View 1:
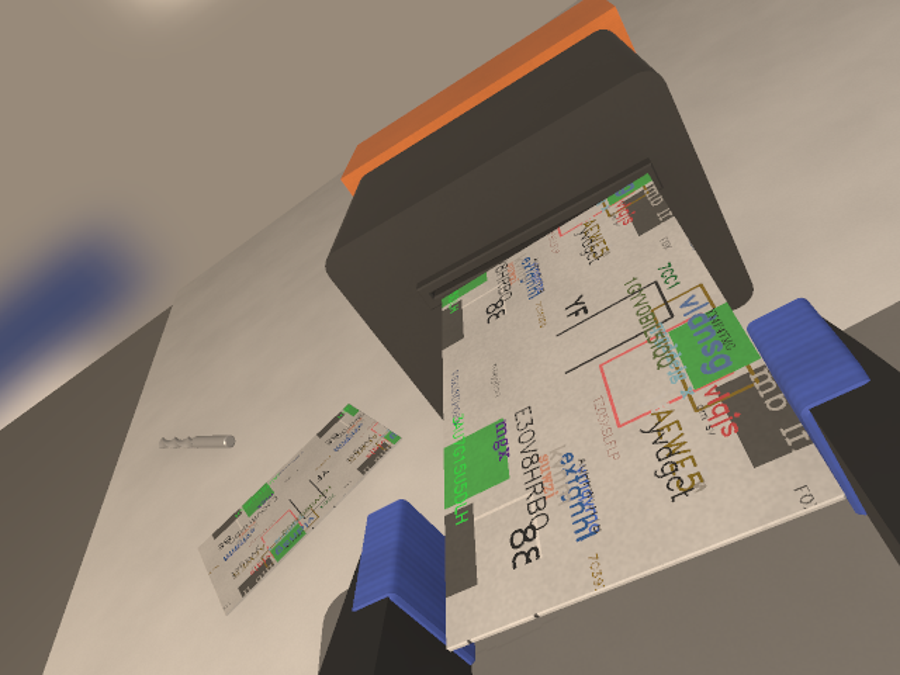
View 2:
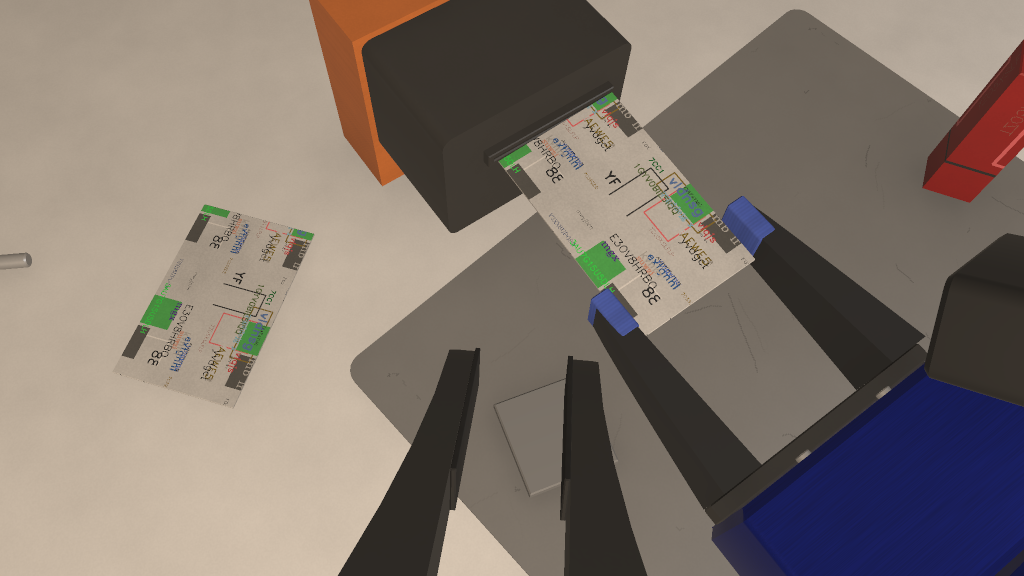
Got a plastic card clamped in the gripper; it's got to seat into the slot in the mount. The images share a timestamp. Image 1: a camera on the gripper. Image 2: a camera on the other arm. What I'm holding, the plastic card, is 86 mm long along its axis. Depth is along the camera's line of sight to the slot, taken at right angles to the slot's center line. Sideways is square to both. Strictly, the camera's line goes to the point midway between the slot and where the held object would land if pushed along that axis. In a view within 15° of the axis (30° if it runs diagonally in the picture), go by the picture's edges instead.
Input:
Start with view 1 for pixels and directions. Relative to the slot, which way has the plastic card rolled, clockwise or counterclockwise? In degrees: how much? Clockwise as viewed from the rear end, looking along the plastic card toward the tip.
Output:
4.0° counterclockwise
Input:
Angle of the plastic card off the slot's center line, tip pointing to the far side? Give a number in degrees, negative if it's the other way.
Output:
-5.2
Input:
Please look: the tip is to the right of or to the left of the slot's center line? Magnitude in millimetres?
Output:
1.3 mm right
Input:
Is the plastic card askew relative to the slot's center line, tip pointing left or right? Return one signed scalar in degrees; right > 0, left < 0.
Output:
-1.7
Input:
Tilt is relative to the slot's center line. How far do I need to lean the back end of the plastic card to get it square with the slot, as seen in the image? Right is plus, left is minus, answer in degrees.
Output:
-1.7°
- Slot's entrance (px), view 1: [533, 242]
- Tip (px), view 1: [539, 241]
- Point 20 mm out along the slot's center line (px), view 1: [540, 283]
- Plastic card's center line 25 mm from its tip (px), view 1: [555, 303]
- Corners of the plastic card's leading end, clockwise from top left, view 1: [446, 296], [641, 176], [643, 179], [448, 298]
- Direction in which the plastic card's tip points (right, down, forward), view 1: [-0.02, -0.61, 0.80]
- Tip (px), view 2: [555, 126]
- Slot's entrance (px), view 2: [552, 126]
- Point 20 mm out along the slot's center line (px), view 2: [584, 161]
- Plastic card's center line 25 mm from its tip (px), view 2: [595, 173]
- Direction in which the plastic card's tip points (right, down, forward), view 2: [-0.58, -0.77, 0.27]
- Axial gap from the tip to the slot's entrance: 0.4 mm
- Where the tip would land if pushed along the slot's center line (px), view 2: [555, 125]
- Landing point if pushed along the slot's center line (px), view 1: [539, 240]
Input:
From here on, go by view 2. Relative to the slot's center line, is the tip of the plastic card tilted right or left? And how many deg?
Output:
2.6° right
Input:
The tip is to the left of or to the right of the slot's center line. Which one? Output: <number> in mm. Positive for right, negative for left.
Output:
+1.0
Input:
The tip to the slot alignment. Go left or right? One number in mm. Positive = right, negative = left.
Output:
-1.0
